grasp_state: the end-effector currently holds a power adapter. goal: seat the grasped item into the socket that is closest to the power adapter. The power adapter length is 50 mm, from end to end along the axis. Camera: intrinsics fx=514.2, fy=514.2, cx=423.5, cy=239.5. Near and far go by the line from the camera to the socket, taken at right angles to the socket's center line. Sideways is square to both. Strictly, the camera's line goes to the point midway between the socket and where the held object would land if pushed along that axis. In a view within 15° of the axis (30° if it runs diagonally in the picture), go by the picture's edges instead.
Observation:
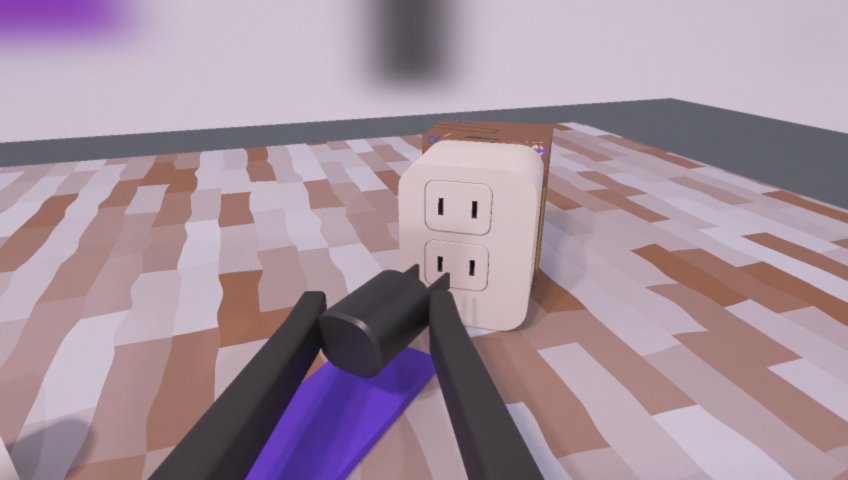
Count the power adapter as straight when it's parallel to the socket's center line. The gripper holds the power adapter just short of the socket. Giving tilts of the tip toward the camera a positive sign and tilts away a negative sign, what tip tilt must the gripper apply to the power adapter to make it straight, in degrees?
-7°

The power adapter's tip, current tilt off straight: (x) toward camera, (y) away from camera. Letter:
x

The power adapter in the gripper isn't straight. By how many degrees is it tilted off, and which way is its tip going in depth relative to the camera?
7°, tip toward the camera

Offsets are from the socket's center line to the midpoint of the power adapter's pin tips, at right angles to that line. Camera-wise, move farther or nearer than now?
Farther

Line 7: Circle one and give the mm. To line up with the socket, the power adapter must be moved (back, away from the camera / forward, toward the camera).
Back, away from the camera, 1.4 mm

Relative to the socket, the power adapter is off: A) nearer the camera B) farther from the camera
A

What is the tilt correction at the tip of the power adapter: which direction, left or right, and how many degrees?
Left, 14°

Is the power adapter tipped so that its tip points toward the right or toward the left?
Its tip points toward the right.

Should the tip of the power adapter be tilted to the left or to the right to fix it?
The tip should be tilted to the left.

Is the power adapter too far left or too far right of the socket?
left

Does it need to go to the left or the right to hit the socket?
right

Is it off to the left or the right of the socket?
left
